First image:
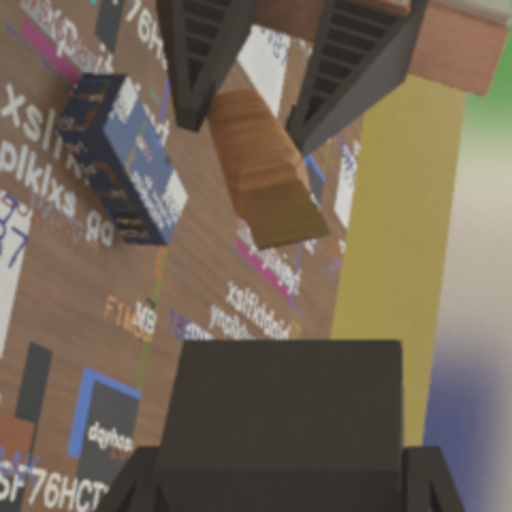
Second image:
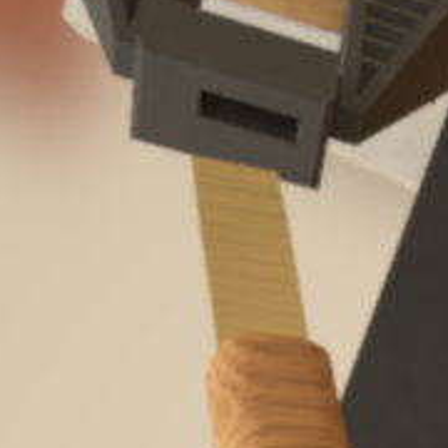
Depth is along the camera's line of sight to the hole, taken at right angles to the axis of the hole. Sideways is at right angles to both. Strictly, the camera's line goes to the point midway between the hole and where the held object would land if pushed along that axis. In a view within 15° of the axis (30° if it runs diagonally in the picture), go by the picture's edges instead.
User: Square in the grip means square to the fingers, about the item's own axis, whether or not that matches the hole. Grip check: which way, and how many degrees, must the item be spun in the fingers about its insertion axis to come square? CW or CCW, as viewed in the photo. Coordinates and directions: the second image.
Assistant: CCW 25°
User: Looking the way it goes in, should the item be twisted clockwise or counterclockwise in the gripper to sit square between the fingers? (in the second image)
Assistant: It should be twisted counterclockwise in the gripper.
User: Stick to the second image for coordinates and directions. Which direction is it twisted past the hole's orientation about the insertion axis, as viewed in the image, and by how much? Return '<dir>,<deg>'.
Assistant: clockwise,5
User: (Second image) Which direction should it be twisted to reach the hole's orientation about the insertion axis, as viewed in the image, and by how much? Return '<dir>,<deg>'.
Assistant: counterclockwise,5
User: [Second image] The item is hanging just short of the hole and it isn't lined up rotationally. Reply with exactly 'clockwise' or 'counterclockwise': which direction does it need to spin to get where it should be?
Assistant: counterclockwise
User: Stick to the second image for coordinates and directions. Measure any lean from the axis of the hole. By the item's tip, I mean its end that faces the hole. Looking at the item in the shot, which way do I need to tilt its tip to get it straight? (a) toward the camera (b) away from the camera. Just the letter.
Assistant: b
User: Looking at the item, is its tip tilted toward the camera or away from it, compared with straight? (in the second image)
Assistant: toward
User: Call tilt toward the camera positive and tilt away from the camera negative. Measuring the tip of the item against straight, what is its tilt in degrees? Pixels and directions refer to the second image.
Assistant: +20°
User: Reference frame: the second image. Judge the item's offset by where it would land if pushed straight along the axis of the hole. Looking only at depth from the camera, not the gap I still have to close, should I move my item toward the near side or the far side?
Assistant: Toward the far side.
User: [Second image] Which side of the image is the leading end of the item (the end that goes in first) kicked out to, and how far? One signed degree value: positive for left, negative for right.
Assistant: 18°
